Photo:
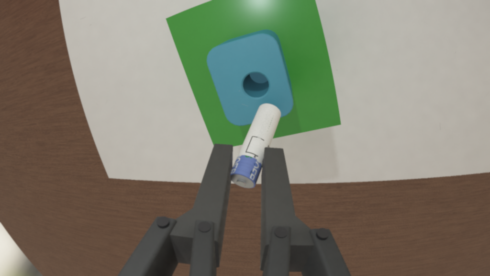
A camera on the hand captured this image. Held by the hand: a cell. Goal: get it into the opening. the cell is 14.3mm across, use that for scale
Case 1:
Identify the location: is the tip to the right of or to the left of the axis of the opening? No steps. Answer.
right
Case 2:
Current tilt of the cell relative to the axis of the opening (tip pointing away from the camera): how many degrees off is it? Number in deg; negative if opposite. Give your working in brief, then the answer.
If it were straight, the cell would be seen about 22° from end-on
It's seen about 49° from end-on
Its tail end leans 49 - 22 = 27° further from the camera, so its tip points nearer to the camera
Answer: -27
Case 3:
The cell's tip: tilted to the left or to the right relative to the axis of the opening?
right
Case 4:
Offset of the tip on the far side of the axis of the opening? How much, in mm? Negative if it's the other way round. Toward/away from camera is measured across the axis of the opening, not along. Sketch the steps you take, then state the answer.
Tip at [269, 111], opening at [255, 85]
Gap along the axis ≈ 4.5 mm
Pushed straight in, it lands at [270, 109]
Its miss has a component of 19.5 px further from the camera
Scale that way ≈ 1.52 px/mm
Offset = 19.5 / 1.52 = 12.8 mm
Answer: 12.8
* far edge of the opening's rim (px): [253, 97]
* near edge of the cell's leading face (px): [271, 103]
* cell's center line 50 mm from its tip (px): [241, 181]
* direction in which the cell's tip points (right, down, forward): [0.34, -0.77, 0.55]
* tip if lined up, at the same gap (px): [254, 87]
